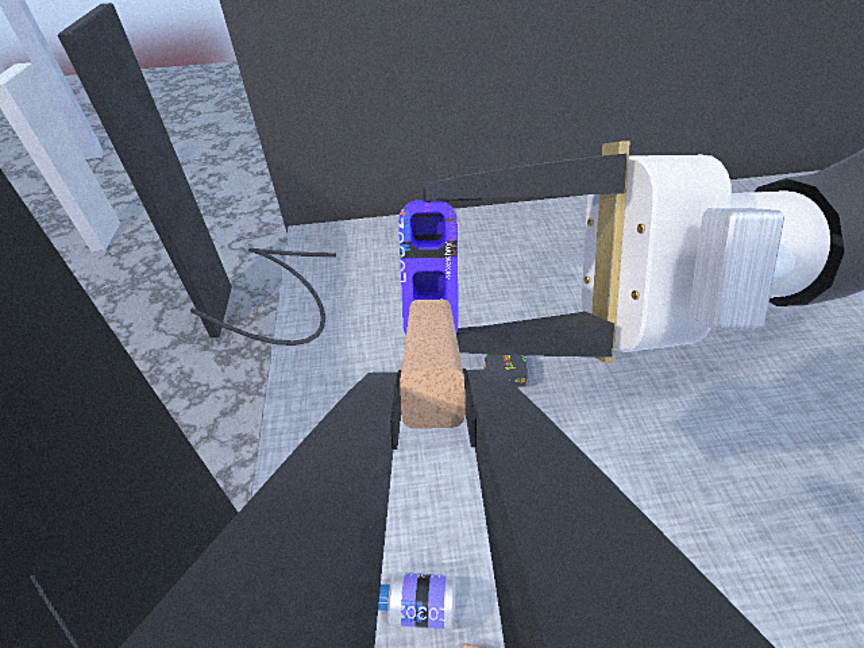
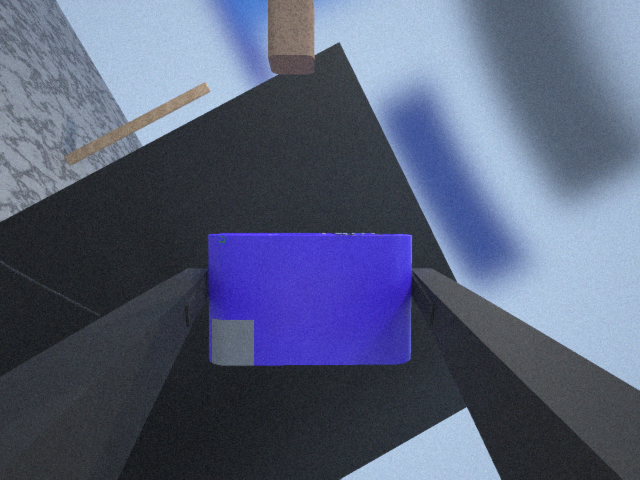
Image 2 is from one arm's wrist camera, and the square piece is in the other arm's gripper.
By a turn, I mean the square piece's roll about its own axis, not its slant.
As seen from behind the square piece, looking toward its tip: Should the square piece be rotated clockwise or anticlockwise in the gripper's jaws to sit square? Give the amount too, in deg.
0°
